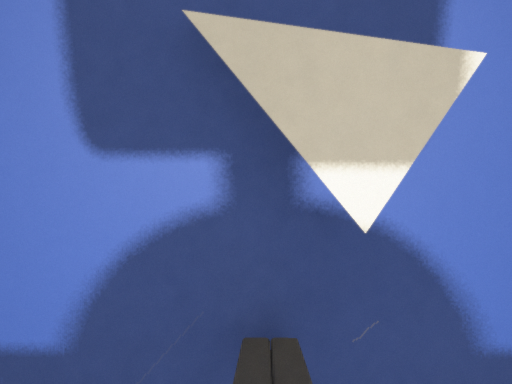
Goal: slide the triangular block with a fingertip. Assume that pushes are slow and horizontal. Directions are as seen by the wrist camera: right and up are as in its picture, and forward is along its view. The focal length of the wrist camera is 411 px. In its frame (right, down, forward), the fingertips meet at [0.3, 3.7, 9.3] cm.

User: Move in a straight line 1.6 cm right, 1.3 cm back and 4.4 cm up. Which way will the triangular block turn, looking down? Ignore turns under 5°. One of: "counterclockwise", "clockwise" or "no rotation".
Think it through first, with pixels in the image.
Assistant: The push goes from [269, 355] to [355, 157].
In the image, it goes mostly up.
The center of mass is at [339, 102].
The push's line passes right of the center of mass.
Pushing up, right of the center of mass, turns it counterclockwise.
Answer: counterclockwise

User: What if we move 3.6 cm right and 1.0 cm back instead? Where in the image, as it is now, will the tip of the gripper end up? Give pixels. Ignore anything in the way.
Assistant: [448, 375]
